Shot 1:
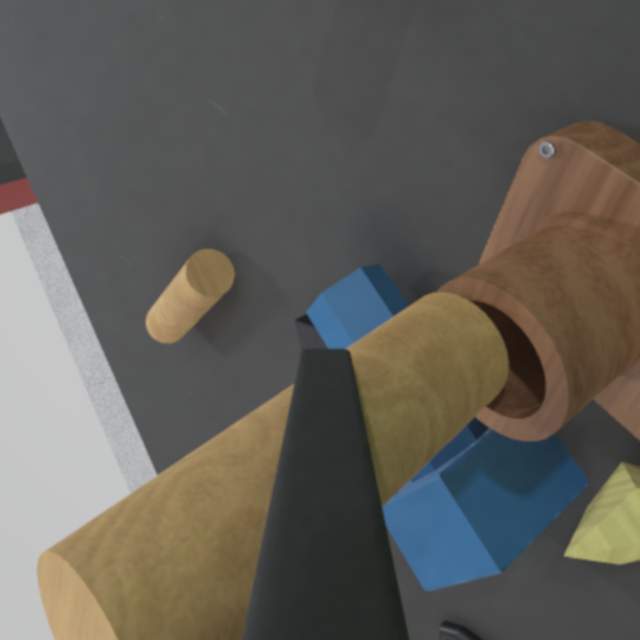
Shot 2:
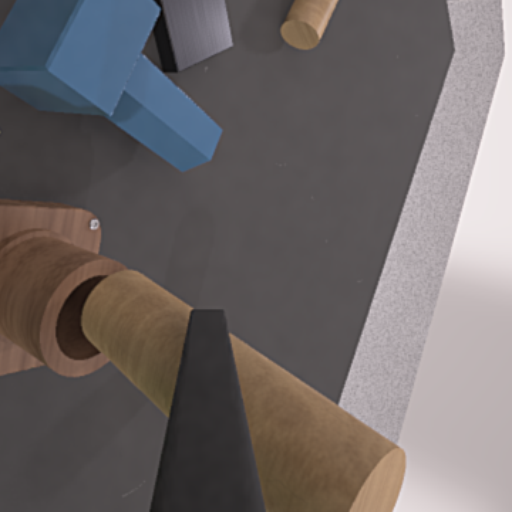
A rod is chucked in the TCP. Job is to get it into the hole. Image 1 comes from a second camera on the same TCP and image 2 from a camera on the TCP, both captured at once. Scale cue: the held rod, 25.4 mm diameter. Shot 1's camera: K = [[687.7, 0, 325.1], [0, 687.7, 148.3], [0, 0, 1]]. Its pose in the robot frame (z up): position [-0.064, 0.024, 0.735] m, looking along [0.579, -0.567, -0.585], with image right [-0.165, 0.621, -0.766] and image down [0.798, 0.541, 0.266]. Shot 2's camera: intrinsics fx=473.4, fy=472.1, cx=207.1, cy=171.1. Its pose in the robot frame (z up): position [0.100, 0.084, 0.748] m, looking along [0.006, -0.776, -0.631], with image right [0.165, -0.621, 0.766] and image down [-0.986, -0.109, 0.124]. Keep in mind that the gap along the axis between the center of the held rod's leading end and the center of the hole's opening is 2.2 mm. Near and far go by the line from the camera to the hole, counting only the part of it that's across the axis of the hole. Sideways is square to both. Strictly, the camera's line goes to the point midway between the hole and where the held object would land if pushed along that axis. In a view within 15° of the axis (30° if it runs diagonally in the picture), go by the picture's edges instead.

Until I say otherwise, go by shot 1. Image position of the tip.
(455, 347)
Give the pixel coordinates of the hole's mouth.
(491, 359)
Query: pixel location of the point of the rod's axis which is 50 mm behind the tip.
(295, 476)
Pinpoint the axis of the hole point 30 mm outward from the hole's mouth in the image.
(391, 430)
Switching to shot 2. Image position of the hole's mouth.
(93, 317)
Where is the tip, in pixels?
(118, 307)
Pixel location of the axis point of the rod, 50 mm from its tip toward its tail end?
(228, 396)
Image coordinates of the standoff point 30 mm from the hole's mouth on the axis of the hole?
(162, 352)
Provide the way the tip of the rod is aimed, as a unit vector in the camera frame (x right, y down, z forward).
[-0.67, -0.23, 0.71]
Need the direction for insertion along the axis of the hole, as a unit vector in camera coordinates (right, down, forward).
[-0.77, -0.12, 0.63]
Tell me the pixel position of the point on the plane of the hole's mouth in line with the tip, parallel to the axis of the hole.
(113, 305)
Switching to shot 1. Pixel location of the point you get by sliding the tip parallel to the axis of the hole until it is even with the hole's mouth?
(462, 342)
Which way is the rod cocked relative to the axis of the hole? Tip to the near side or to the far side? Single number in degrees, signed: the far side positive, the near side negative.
8.6
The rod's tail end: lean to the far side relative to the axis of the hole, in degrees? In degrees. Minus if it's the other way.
-8.6
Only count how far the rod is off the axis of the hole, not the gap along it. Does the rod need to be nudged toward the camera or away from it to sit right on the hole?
Toward it
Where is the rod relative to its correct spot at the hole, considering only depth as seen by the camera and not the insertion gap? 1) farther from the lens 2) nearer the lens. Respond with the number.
1
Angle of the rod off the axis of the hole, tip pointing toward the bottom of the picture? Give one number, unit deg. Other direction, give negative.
-3.7
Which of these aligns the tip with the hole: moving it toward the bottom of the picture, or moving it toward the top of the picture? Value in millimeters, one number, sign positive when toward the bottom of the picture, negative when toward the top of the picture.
6.1
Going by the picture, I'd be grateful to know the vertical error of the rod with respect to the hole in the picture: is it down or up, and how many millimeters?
Up, 6.1 mm
